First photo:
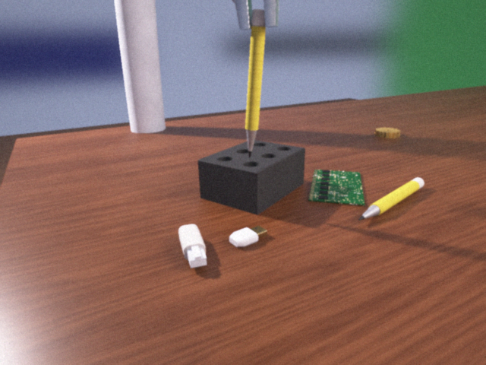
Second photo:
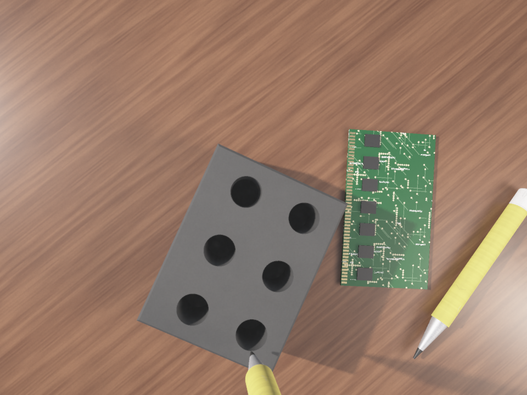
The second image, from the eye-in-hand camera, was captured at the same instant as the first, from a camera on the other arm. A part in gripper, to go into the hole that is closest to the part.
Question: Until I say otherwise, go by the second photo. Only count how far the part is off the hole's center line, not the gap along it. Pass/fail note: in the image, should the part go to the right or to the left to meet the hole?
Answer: To the right
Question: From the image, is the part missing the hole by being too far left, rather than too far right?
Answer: Yes
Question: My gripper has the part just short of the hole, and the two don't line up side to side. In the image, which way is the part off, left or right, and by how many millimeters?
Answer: Left, 0.9 mm
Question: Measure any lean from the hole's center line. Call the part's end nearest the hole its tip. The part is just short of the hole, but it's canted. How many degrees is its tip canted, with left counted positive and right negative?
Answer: +4.6°
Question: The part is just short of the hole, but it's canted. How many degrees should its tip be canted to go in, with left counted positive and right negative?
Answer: -4.6°
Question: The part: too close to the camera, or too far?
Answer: Too far
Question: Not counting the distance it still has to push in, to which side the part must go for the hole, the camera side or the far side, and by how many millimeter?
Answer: To the camera side, 5.6 mm.
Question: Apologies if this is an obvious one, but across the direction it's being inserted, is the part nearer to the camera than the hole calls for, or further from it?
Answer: further
